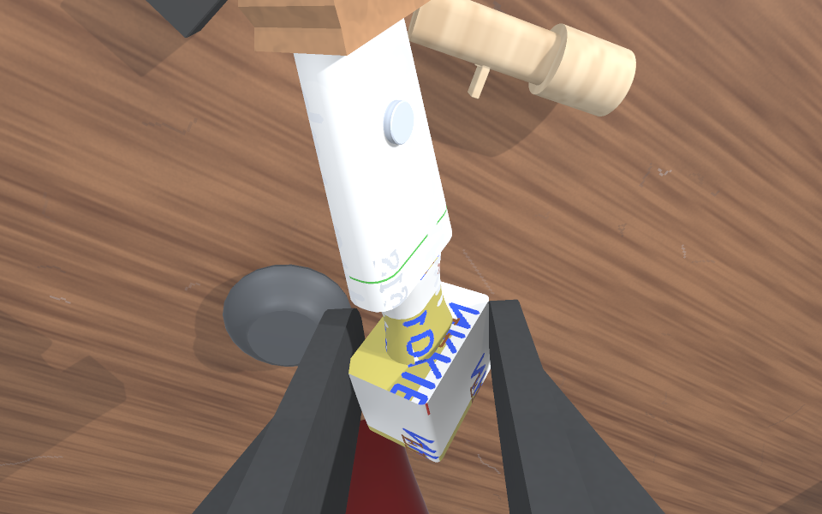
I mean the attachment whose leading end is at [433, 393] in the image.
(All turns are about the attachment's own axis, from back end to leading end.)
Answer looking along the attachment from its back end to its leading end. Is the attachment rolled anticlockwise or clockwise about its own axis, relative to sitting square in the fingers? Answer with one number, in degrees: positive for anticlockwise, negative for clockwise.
-29.2
